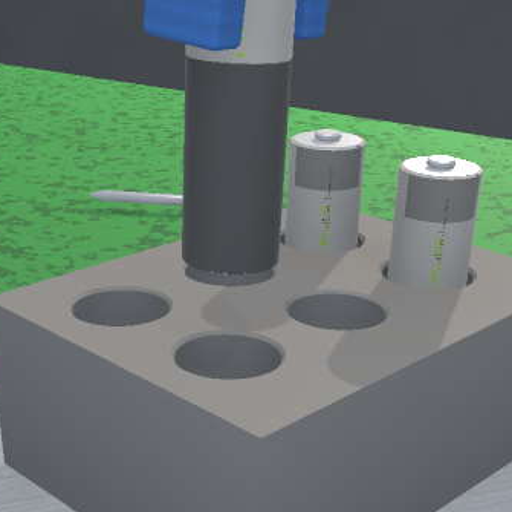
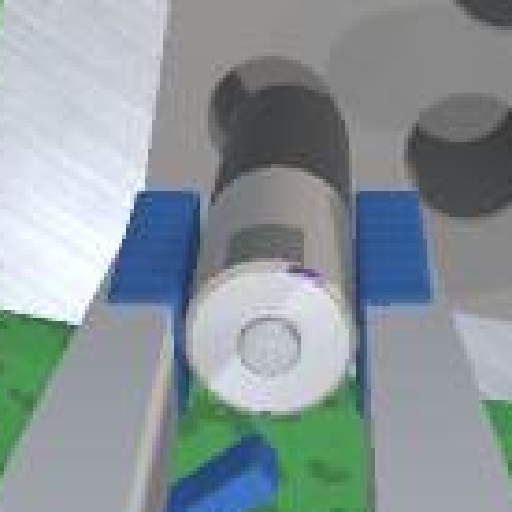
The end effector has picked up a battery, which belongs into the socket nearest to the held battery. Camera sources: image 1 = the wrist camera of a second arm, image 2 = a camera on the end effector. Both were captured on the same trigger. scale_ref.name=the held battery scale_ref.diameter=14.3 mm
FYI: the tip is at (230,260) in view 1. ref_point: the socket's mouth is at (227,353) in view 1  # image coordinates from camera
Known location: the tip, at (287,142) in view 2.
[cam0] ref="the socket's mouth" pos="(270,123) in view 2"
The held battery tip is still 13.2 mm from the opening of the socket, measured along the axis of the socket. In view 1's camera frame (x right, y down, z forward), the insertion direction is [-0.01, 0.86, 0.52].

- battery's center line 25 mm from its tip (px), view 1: (237,80)
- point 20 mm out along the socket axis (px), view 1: (230,223)
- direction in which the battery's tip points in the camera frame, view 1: [-0.04, 0.88, 0.48]
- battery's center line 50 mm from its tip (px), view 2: (269,342)
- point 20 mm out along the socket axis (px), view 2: (254,180)
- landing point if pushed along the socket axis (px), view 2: (295,107)
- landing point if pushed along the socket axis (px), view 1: (228,342)

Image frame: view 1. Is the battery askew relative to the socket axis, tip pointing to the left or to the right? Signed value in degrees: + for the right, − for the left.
-1

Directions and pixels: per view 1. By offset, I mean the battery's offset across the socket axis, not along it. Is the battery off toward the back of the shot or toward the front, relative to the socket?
Toward the back

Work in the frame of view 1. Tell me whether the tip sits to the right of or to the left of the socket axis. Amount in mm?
right, 0.1 mm

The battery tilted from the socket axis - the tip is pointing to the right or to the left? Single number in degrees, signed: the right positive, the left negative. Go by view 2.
-3

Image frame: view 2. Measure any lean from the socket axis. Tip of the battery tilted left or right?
Left
